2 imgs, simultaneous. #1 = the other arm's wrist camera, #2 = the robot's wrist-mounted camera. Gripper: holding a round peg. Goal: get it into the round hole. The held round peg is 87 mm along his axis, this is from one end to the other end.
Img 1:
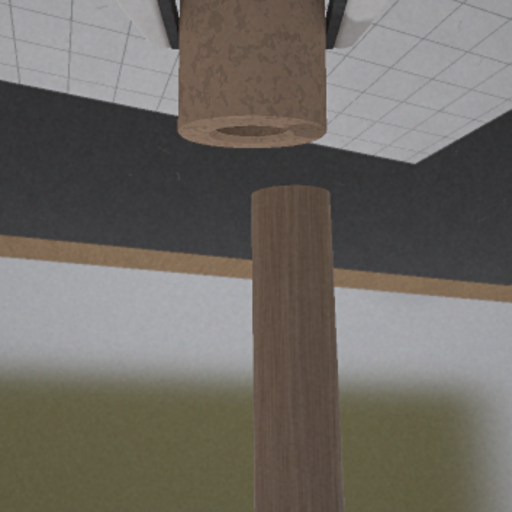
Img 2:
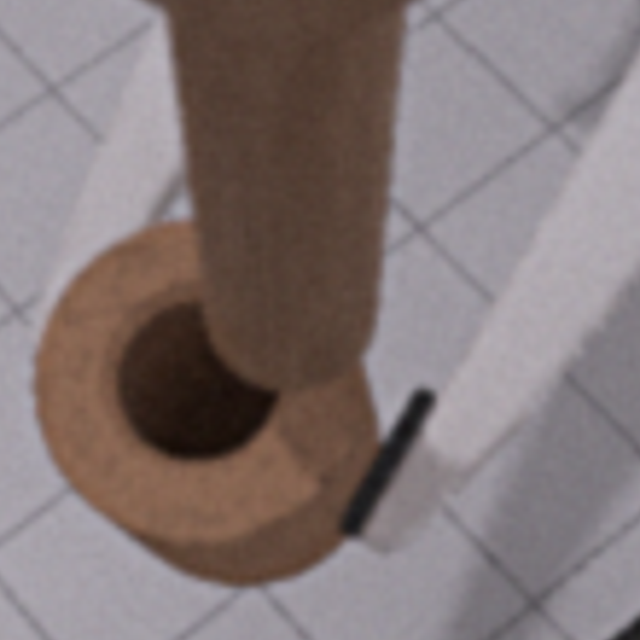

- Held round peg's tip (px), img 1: [290, 194]
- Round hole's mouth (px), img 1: [252, 135]
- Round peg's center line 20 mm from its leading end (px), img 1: [293, 310]
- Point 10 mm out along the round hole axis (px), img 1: [252, 186]
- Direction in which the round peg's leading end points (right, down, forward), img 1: [-0.01, -0.97, 0.24]
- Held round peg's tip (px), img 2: [292, 309]
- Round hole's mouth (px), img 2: [196, 377]
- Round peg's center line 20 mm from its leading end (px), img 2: [290, 207]
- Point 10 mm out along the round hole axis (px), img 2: [179, 352]
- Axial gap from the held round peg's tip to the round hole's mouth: 12.3 mm
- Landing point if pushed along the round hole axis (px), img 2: [305, 343]
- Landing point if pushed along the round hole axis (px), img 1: [290, 127]

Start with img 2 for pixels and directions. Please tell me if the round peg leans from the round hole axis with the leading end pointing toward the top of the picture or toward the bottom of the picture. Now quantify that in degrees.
7° down

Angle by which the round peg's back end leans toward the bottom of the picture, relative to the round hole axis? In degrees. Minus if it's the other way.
-7

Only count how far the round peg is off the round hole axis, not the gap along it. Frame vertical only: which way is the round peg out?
Toward the top

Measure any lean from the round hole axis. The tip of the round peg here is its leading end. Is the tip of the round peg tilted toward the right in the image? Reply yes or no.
no

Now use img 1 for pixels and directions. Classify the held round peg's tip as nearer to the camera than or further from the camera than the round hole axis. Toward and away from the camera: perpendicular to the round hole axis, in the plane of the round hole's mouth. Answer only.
Nearer

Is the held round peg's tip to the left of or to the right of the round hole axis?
Right

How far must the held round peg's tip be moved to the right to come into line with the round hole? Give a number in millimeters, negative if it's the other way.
-7.1
